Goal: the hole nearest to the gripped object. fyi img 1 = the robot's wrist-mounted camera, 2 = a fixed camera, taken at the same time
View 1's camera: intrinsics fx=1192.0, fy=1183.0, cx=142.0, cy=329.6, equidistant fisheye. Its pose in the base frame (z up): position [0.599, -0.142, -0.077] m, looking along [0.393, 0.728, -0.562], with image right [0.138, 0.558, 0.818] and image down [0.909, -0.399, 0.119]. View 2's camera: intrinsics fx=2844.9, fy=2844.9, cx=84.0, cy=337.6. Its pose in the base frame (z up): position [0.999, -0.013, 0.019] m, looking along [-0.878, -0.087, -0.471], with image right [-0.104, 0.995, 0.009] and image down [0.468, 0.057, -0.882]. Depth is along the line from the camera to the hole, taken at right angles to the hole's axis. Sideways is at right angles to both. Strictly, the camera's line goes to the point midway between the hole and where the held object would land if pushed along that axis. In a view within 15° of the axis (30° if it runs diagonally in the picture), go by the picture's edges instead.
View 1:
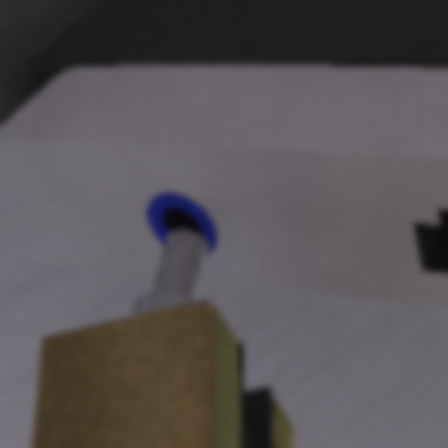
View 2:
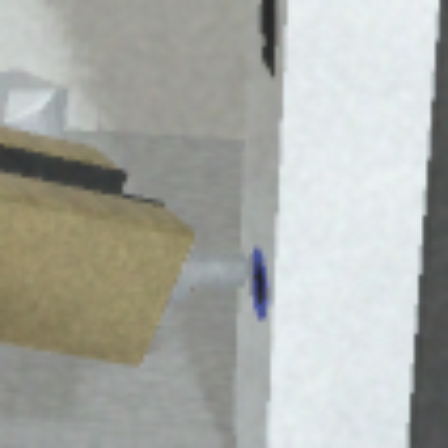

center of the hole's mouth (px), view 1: (181, 225)
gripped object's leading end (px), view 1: (188, 238)
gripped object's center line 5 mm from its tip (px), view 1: (180, 271)
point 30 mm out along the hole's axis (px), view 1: (52, 379)
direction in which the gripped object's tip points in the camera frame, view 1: [0.21, -0.85, 0.48]
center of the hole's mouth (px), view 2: (259, 283)
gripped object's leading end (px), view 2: (241, 268)
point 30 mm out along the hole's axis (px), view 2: (45, 298)
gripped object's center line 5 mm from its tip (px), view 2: (211, 269)
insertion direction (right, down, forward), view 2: [0.99, -0.07, 0.15]
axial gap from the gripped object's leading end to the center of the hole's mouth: 2.6 mm
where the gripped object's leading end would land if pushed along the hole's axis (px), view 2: (259, 267)
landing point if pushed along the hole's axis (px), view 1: (198, 226)
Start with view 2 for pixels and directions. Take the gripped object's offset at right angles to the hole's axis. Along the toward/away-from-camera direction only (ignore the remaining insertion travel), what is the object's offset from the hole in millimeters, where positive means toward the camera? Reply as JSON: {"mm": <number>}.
{"mm": 1.1}
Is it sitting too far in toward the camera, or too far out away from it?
Too far in toward the camera
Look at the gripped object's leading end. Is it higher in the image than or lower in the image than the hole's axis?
higher
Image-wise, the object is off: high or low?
High
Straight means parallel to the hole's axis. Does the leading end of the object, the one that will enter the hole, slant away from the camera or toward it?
away
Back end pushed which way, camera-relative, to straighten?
Away from the camera.
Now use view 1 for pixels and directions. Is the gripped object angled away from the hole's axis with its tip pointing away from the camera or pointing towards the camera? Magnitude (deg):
5° towards
